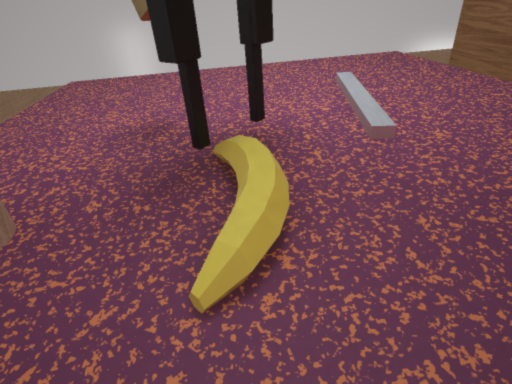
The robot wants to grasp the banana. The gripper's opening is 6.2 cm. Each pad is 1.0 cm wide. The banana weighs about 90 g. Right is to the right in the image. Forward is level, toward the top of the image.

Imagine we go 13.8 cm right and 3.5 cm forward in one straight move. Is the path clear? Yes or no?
No
